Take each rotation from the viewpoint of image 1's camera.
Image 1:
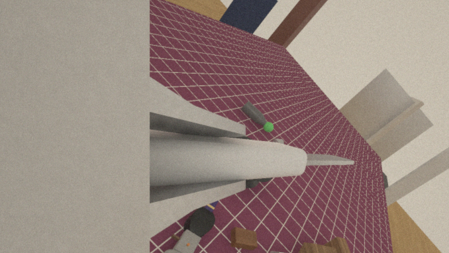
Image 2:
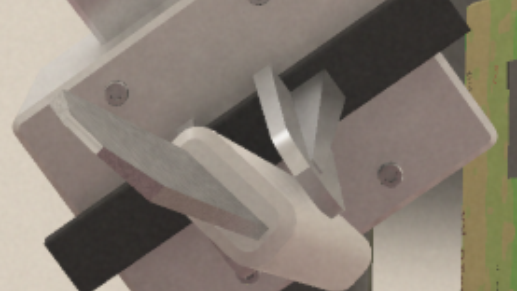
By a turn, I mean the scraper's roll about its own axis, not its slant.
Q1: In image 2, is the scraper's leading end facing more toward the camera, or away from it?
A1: Toward
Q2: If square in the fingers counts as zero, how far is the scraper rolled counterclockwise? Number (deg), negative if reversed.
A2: -13
